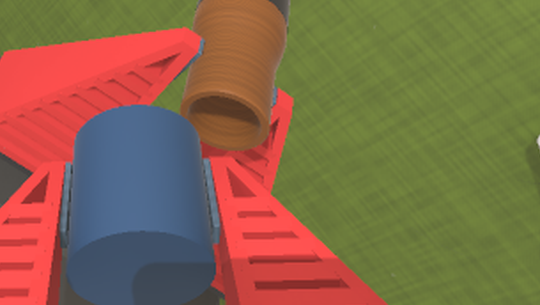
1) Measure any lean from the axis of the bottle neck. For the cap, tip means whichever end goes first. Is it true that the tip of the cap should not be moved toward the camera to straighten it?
No
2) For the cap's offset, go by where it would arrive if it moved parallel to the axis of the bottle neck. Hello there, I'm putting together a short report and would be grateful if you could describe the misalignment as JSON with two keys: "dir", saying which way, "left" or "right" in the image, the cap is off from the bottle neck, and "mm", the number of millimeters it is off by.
{"dir": "left", "mm": 16.9}
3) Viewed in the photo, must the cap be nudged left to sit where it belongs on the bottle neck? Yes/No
No
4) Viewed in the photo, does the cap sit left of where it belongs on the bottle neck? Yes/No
Yes
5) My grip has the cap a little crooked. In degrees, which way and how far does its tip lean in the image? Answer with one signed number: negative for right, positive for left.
16°
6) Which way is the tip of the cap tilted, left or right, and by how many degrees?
Left, 16 degrees
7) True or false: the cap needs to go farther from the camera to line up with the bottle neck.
True
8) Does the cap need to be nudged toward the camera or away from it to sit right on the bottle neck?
Away from it
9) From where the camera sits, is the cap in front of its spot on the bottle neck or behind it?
in front
